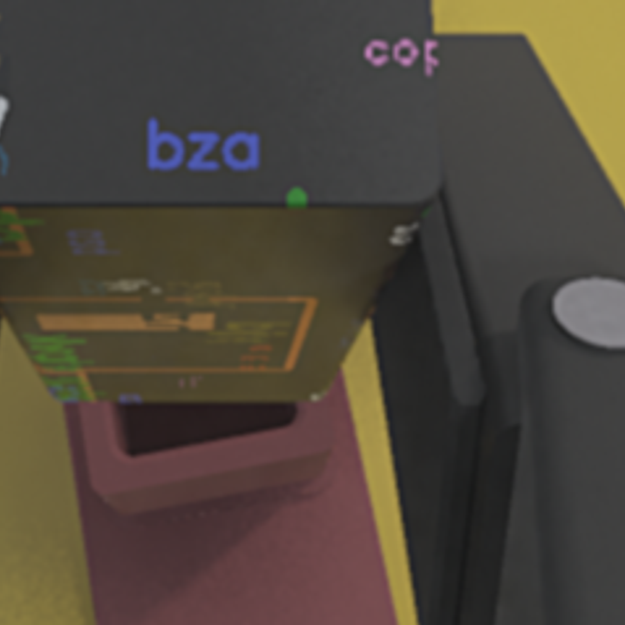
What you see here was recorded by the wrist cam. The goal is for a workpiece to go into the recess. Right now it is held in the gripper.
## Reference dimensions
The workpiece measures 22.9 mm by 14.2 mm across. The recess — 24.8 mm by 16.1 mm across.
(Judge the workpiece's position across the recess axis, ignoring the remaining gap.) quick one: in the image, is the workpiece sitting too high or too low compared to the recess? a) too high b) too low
b
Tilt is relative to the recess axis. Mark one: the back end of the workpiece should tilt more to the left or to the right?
left
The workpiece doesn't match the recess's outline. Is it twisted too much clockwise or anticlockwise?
clockwise
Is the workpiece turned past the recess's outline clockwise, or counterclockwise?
clockwise
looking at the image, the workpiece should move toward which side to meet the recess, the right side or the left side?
the left side
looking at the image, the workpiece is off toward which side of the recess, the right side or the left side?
the right side
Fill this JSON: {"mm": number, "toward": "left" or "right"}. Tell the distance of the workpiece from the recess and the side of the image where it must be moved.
{"mm": 2, "toward": "left"}
